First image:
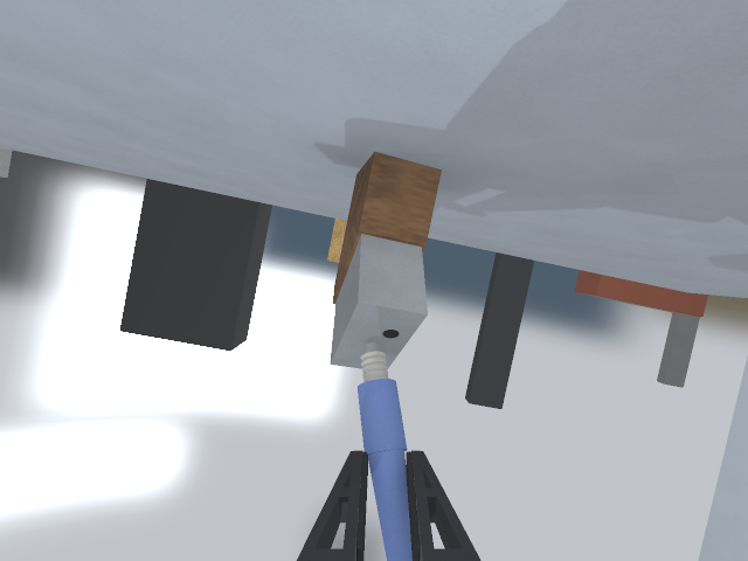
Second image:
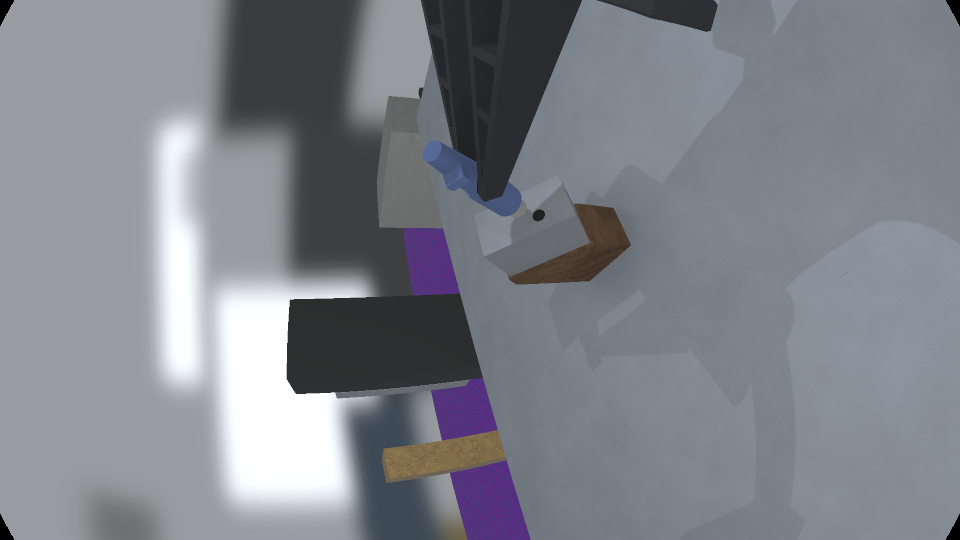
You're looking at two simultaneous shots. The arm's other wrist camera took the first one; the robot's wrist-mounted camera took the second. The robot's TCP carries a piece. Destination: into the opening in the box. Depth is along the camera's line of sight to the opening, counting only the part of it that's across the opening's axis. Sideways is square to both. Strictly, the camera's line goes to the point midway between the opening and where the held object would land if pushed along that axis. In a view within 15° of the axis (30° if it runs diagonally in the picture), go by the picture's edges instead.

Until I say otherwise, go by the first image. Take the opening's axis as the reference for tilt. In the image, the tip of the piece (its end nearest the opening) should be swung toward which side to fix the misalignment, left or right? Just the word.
right
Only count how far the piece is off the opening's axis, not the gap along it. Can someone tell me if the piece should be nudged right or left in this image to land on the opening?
It should be nudged right.
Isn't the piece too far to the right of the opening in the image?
No
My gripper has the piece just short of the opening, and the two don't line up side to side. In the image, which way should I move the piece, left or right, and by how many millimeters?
Right, 8 mm
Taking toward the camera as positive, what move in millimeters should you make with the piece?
5 mm
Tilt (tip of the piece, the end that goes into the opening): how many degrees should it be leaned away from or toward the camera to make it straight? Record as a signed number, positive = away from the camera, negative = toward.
7°
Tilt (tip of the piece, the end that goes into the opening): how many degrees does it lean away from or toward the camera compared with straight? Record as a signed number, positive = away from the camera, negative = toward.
-7°
